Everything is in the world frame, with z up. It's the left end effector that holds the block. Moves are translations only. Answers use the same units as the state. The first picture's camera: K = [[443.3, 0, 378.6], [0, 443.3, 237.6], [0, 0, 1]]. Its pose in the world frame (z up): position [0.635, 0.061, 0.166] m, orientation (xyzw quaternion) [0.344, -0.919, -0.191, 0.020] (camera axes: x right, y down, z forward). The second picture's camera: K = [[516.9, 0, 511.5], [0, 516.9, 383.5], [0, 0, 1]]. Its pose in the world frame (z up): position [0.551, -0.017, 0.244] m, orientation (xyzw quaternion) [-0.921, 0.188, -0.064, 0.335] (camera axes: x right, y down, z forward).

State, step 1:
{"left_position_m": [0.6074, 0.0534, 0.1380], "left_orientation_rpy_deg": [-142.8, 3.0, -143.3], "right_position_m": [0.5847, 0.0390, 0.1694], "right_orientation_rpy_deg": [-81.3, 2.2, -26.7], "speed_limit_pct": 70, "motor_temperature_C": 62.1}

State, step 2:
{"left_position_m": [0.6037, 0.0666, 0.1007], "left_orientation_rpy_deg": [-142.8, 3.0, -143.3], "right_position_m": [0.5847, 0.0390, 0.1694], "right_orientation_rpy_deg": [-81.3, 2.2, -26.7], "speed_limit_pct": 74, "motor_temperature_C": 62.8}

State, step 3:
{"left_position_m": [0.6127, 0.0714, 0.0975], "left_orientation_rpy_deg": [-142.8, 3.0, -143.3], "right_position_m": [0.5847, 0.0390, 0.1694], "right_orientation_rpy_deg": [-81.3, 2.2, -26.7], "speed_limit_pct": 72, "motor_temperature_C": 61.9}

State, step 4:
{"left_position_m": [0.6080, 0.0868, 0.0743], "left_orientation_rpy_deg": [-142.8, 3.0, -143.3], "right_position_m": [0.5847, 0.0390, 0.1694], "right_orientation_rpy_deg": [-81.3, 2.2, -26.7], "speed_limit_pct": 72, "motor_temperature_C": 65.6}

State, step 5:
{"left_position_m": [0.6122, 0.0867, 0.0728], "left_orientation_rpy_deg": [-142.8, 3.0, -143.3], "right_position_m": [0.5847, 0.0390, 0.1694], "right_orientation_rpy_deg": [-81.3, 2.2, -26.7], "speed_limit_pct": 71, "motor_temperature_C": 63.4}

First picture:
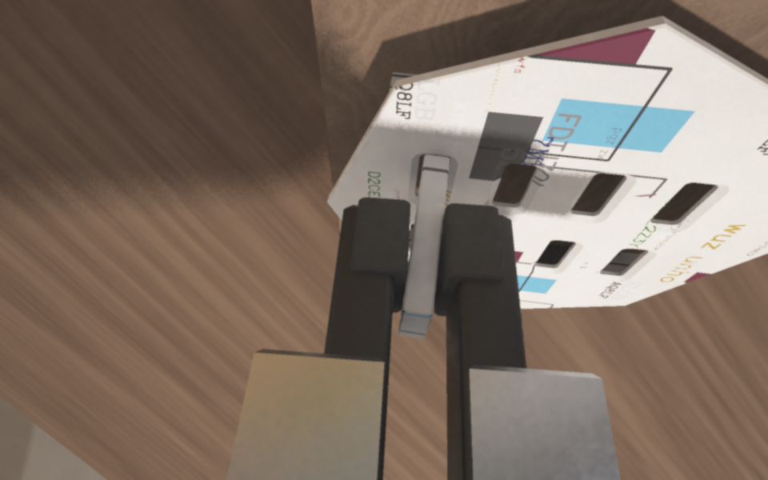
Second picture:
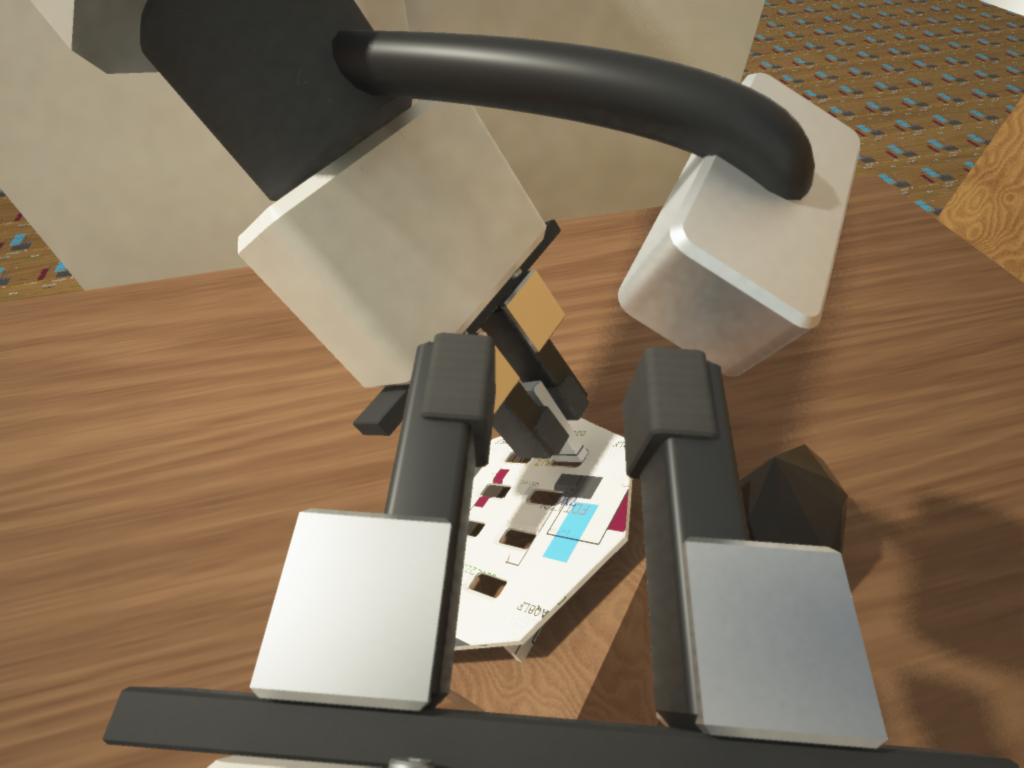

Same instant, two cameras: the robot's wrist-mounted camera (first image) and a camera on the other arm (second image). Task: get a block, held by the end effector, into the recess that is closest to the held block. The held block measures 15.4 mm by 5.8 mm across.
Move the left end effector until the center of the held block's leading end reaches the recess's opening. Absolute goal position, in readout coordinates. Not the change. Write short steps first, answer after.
Now at [0.6122, 0.0867, 0.0728]
Move by [-0.0012, 0.0020, -0.0024]
x: 0.6122 - 0.0012 = 0.6110
y: 0.0867 + 0.0020 = 0.0887
z: 0.0728 - 0.0024 = 0.0704
=> [0.6110, 0.0887, 0.0704]
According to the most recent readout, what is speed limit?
71%
